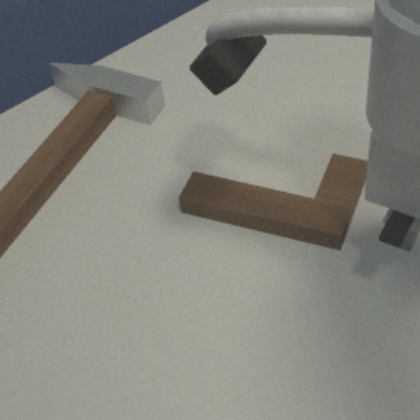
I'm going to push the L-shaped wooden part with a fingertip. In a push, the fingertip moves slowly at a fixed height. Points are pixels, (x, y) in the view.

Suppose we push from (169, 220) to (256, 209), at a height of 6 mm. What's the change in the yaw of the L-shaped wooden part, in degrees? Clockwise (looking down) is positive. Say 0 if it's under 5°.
20
